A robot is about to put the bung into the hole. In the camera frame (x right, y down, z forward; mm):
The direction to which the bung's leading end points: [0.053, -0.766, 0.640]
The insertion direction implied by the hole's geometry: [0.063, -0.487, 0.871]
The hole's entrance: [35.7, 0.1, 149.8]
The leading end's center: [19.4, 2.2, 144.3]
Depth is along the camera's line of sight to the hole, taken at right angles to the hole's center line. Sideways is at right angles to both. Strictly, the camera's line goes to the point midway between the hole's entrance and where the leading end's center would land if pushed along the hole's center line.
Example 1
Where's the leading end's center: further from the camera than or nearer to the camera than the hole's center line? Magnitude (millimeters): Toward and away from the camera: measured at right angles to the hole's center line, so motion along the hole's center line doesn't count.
Nearer, 5 mm

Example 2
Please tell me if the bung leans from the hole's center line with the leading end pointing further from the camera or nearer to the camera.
Nearer

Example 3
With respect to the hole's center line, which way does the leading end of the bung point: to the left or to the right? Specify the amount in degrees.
Right, 5°

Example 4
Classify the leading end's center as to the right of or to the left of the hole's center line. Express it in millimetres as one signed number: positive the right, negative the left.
-15
